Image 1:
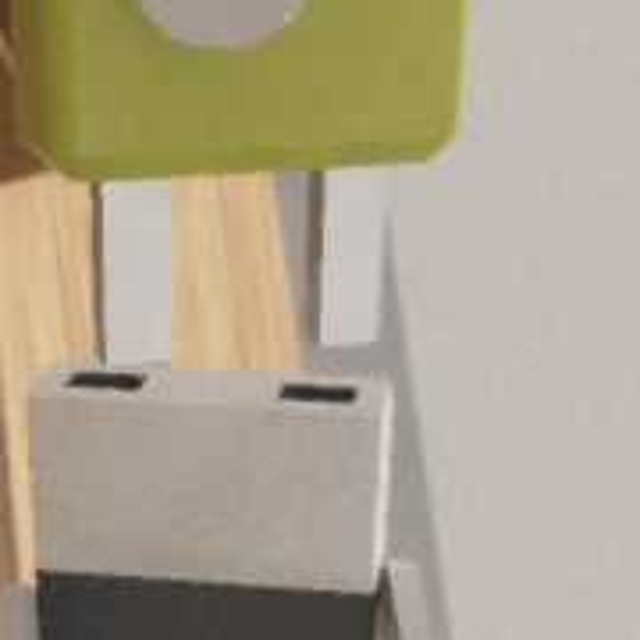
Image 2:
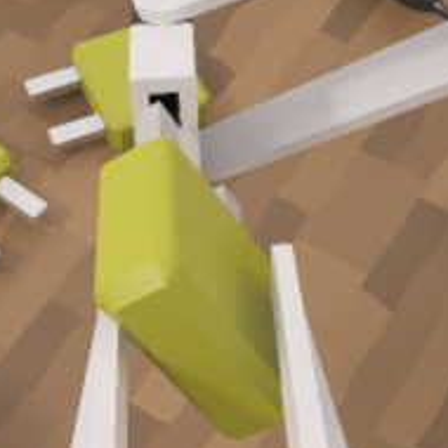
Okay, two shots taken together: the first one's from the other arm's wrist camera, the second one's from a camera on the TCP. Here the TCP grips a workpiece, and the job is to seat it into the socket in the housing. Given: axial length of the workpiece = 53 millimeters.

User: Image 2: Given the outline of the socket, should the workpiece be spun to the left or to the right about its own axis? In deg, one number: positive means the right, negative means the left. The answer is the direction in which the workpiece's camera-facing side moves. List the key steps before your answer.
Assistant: Across its tip, its midline runs from [183, 164] to [201, 154]
Matched to the socket, that would run from [181, 160] to [203, 158]
So it's rolled about 30° to the left
So: +30

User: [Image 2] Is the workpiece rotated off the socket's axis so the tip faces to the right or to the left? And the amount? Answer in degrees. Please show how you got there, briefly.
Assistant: Tip at [192, 159]
50 mm back along its center line: [202, 353]
If it were straight, that would be at [202, 353]
The difference has a component of 0.0 px to the left
At about 6.56 px/mm, that's 0.0 / 6.56 = 0.0 mm
Its tail end leans asin(0.0 / 50) = 0° that way
So: 0 degrees

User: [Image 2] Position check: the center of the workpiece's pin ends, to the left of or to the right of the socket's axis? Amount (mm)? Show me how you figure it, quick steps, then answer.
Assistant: Tip at [192, 159], socket at [168, 159]
Gap along the axis ≈ 5.1 mm
Pushed straight in, it lands at [191, 143]
Its miss has a component of 23.5 px to the right
Scale that way ≈ 5.27 px/mm
Offset = 23.5 / 5.27 = 4.5 mm
So: right, 4.5 mm

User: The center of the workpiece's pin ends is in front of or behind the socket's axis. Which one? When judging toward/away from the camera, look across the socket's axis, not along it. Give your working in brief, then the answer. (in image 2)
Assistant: Image 2: tip at [192, 159], socket at [168, 159]
Image 1: tip at [238, 353], socket at [211, 387]
Let g be the gap along the axis, d the offset away from image 2's camera, and s the offset to the right in image 2
s ≈ 4.5 mm
In image 2 it looks 0.1 mm out along the axis: 0.59 g + 0.81 d - 0.01 s = 0.1
In image 1 it looks 3.3 mm out along the axis: 0.95 g + 0.05 d - 0.3 s = 3.3
Solving: g = 5.1 mm, d = -3.5 mm
So: in front

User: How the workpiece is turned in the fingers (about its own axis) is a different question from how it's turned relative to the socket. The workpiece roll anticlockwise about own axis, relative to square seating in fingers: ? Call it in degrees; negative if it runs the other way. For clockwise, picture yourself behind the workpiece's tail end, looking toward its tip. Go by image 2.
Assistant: +30

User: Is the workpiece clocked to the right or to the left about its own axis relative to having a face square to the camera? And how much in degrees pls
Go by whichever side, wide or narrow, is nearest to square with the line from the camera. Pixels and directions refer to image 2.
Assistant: left, 30 degrees
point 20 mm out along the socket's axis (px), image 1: [212, 188]
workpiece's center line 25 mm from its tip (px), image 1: [241, 87]
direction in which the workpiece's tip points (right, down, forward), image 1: [-0.02, 0.89, 0.46]
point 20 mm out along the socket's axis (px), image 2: [170, 226]
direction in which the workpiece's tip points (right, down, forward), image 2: [-0.05, -0.68, 0.73]
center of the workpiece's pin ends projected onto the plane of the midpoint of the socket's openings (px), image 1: [237, 402]
